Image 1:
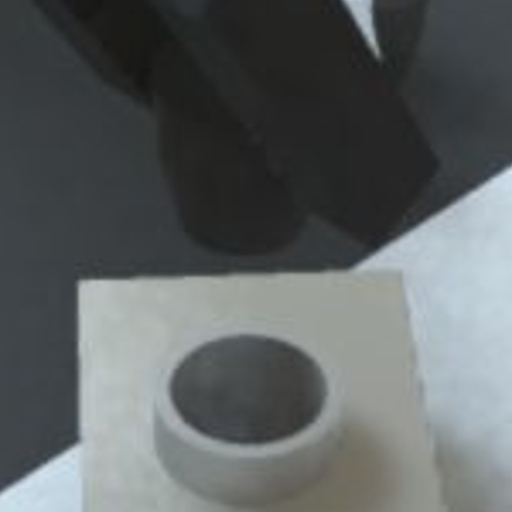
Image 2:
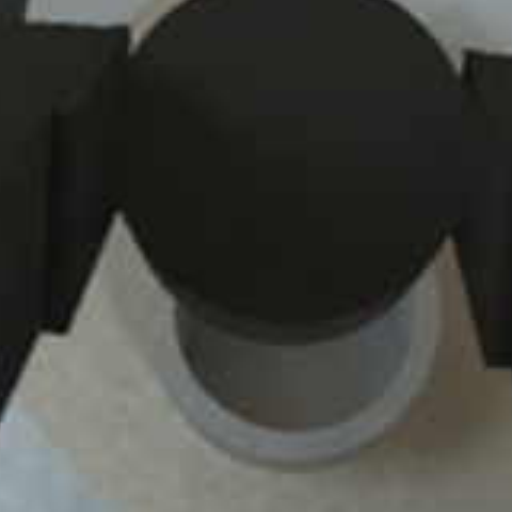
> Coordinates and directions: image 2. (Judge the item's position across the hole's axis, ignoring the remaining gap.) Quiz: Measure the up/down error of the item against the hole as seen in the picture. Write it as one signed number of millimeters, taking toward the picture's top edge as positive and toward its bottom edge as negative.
-0.8 mm

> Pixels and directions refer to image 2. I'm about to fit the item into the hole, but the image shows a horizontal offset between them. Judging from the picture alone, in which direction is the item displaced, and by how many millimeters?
Left, 1.1 mm.
